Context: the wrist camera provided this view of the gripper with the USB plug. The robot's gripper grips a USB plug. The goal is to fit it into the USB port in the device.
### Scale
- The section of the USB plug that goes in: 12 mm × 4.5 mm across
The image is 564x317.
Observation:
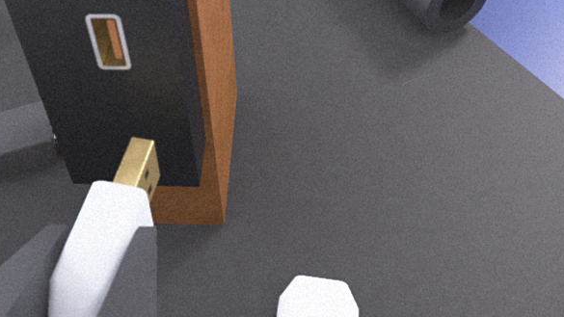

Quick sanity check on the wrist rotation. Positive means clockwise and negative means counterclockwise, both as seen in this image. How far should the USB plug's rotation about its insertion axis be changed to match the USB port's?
-2°

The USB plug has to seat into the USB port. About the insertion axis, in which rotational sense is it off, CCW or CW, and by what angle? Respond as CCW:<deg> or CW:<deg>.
CW:2

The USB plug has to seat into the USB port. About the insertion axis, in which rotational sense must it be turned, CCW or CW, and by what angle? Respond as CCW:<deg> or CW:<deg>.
CCW:2

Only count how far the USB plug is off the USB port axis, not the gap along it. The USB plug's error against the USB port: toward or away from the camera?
Away

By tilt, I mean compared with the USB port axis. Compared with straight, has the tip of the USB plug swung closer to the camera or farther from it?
closer

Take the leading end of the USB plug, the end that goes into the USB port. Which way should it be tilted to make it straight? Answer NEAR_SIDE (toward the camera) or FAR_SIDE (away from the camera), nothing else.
FAR_SIDE

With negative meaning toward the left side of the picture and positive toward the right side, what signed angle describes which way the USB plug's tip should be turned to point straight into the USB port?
-8°

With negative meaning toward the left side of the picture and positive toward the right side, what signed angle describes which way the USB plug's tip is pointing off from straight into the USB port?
+8°

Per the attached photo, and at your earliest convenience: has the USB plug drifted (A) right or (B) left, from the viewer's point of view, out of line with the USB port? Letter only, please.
A
